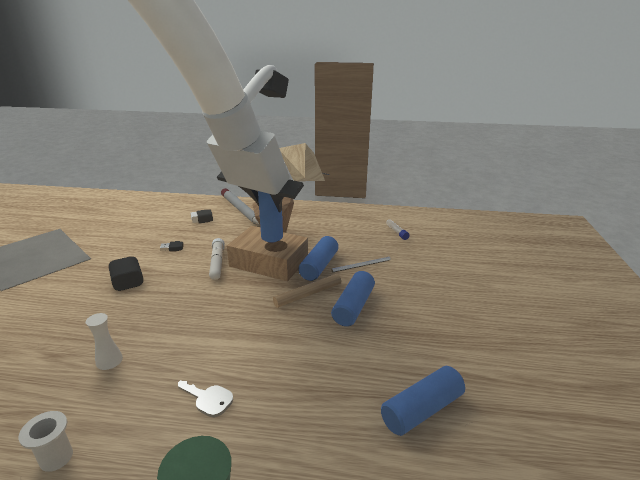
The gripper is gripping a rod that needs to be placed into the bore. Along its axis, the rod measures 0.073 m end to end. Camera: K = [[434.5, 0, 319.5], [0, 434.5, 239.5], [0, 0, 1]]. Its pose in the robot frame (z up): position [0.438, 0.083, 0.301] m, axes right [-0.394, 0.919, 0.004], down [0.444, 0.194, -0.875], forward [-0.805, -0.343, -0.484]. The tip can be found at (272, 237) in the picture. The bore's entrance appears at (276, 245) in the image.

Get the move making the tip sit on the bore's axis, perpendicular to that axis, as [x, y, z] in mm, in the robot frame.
[1.2, 5.6, 0.0]
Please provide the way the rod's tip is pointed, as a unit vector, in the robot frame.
[0.00, 0.00, -1.00]
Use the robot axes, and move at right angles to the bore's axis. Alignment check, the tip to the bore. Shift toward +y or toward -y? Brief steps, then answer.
Move to the right ≈ 4.2 mm, along [-0.50, 0.87, 0.00]
Move further from the camera ≈ -3.9 mm, along [-0.87, -0.50, 0.00]
y: 4.2 × 0.87 + -3.9 × -0.5 = 5.6 mm
Answer: +y
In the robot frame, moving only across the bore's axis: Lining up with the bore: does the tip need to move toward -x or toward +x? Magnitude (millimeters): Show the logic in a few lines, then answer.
Move to the right ≈ 4.2 mm, along [-0.50, 0.87, 0.00]
Move further from the camera ≈ -3.9 mm, along [-0.87, -0.50, 0.00]
x: 4.2 × -0.5 + -3.9 × -0.87 = 1.3 mm
Answer: +x, 1.3 mm
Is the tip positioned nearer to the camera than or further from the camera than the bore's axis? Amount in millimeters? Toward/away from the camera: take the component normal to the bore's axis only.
Hard to tell from this view: probably between 2.0 mm further and 13.0 mm further. I'd look again from closer, or from another side.
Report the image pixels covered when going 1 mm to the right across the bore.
0.8
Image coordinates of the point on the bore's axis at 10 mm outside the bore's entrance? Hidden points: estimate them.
(275, 238)
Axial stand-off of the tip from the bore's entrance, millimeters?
9.5 mm
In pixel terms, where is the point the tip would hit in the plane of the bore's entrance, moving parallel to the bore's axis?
(272, 244)
